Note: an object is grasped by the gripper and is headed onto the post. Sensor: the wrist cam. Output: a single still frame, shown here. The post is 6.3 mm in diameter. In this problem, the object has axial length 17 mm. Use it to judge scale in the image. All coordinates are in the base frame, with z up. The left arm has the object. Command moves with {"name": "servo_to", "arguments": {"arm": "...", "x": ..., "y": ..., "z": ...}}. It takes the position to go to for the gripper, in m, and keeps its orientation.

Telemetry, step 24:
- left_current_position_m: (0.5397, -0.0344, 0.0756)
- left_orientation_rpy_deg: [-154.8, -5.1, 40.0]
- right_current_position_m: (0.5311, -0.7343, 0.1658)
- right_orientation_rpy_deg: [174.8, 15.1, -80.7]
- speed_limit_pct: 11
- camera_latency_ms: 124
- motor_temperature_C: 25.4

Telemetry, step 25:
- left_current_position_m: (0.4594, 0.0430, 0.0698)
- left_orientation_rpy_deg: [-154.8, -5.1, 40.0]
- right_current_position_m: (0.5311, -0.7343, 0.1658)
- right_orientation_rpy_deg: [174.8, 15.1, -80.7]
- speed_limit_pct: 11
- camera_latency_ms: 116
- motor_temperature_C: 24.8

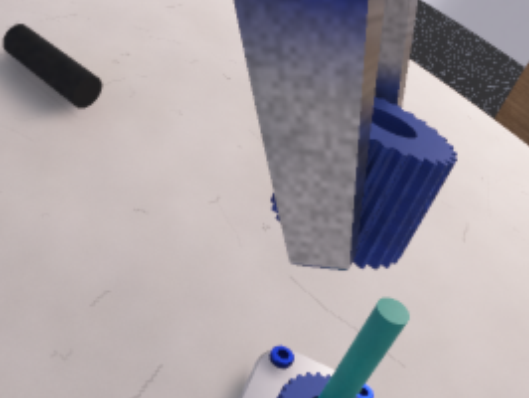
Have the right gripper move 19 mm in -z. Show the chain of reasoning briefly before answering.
Now at (0.5311, -0.7343, 0.1658)
Move by (0.0000, 0.0000, -0.0190)
x: 0.5311 + 0.0000 = 0.5311
y: -0.7343 + 0.0000 = -0.7343
z: 0.1658 - 0.0190 = 0.1468
Answer: {"name": "servo_to", "arguments": {"arm": "right", "x": 0.5311, "y": -0.7343, "z": 0.1468}}

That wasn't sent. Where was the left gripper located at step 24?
(0.5397, -0.0344, 0.0756)

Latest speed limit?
11%

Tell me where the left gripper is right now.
(0.4594, 0.0430, 0.0698)
